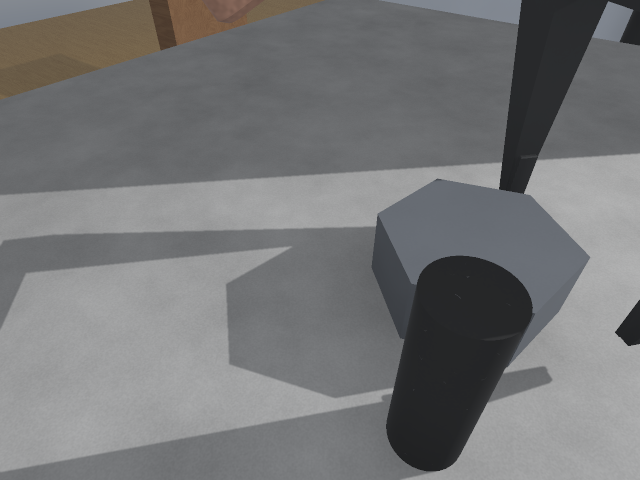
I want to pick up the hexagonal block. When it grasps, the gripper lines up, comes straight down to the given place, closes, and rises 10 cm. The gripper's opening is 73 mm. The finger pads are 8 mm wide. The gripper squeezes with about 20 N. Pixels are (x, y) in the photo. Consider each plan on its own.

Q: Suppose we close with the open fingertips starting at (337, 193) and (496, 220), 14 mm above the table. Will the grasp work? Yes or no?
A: No

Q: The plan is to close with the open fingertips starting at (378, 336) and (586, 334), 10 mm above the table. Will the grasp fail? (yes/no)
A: yes
